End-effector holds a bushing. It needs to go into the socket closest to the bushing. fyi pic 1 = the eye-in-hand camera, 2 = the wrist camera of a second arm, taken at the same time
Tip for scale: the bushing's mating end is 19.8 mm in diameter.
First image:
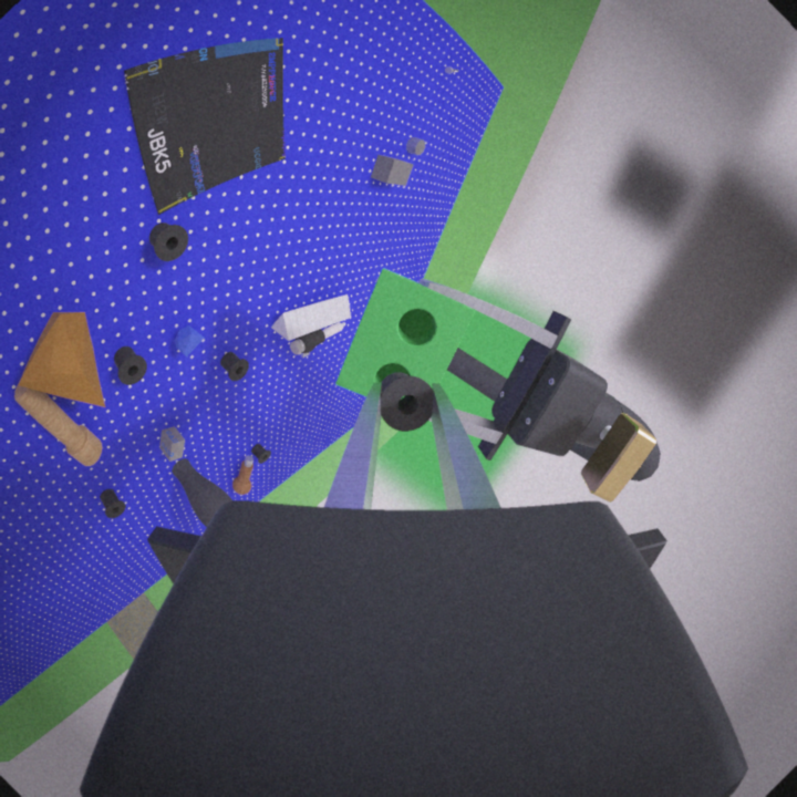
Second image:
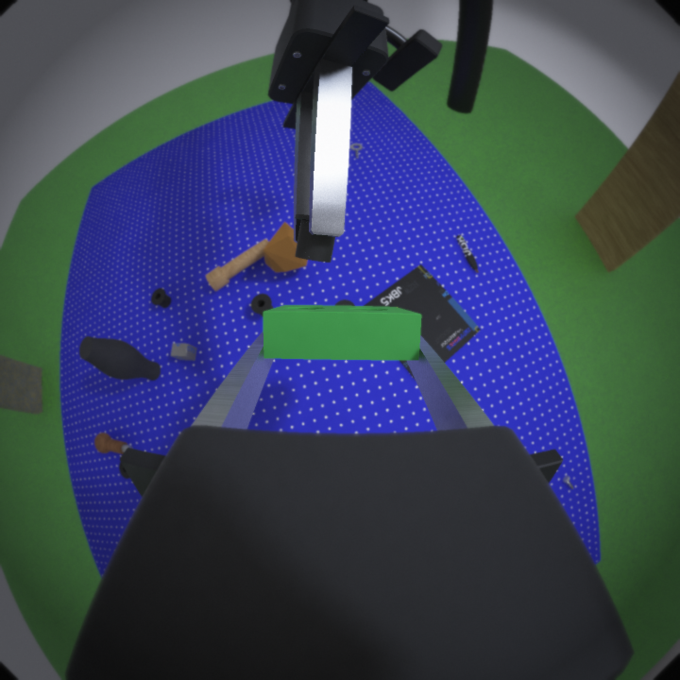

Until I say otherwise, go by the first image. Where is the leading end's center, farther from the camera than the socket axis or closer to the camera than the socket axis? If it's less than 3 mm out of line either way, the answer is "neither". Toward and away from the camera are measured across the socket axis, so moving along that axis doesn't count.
Closer
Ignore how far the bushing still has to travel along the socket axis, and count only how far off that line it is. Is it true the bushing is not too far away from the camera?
Yes
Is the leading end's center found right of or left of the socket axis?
Right
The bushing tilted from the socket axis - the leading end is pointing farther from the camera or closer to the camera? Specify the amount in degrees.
Farther, 5°
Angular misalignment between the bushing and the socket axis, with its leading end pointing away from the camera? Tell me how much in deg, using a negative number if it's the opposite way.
5
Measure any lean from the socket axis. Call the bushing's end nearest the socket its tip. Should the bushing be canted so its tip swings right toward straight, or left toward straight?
Right
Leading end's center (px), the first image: (397, 390)
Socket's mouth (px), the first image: (392, 380)
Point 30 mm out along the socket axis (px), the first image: (391, 400)
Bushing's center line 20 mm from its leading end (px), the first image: (406, 403)
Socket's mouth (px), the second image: (303, 307)
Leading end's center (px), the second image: (312, 259)
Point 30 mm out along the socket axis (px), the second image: (304, 253)
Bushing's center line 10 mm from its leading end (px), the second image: (316, 241)
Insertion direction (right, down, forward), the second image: [-0.02, 0.99, 0.17]
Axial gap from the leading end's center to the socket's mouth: 26.8 mm
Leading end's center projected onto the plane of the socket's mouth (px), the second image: (312, 308)
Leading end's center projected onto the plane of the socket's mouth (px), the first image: (397, 374)
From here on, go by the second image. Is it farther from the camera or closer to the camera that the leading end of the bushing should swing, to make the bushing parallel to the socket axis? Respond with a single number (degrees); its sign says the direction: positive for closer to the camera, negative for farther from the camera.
11
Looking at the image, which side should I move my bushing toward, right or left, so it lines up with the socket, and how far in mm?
Left, 4.8 mm
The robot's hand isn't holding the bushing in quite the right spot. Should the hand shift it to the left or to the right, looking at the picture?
It should shift it to the left.
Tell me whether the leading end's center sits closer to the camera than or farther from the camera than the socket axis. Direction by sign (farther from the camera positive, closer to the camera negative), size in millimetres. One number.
-1.6
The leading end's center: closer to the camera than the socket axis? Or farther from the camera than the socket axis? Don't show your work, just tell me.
Closer
